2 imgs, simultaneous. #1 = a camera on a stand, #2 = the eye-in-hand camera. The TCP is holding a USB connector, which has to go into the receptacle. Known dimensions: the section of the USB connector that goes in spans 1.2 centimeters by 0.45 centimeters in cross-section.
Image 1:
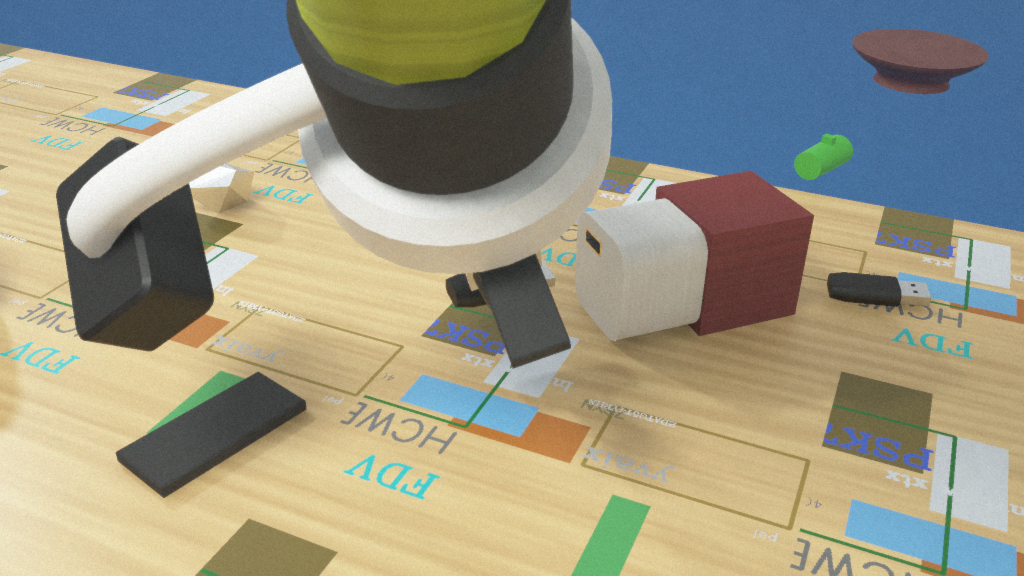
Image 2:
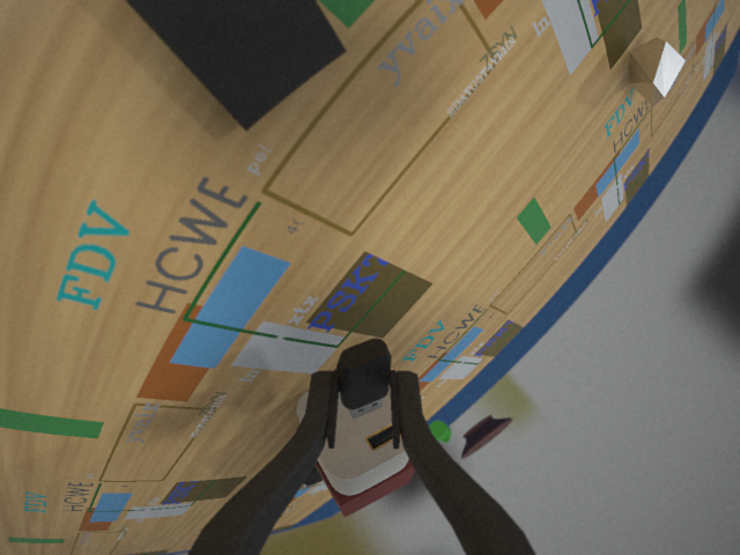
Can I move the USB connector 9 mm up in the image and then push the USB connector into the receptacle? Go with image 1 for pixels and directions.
Not yet. Roll the USB connector 5° counterclockwise, as seen from its back end. Then make that move, and push it straight in.

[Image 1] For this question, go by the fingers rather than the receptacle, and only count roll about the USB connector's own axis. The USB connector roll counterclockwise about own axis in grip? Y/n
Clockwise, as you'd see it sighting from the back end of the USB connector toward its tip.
Yes
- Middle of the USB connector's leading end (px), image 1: [549, 273]
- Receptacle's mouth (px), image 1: [593, 242]
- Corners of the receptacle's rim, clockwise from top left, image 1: [586, 229], [600, 243], [599, 255], [585, 240]
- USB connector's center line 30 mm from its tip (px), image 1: [475, 288]
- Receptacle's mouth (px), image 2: [383, 436]
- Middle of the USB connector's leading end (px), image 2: [365, 408]
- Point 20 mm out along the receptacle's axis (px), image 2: [386, 418]
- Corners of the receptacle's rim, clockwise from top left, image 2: [366, 439], [393, 424], [400, 434], [373, 449]
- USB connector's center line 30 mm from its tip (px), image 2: [364, 368]
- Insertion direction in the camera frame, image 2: [-0.02, 0.70, 0.71]
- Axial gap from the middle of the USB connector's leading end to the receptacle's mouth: 20 mm
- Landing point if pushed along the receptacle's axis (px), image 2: [365, 427]
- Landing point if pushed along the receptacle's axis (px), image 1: [596, 263]
